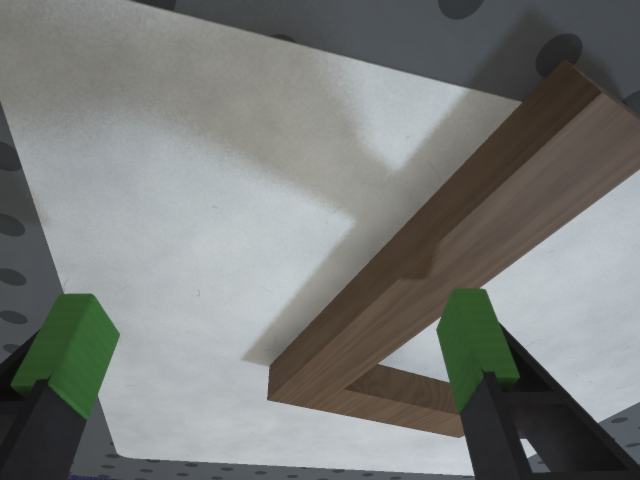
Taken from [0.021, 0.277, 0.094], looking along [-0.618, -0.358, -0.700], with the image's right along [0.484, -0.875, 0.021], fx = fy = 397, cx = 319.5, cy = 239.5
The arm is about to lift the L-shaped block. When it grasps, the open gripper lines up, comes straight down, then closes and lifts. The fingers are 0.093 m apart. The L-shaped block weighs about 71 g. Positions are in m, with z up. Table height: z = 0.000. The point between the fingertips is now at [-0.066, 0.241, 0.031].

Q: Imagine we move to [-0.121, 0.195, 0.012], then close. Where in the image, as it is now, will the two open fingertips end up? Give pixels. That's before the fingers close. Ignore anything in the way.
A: [217, 369] and [428, 365]

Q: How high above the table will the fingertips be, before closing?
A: 0.012 m

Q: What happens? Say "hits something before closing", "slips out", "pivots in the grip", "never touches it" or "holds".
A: holds
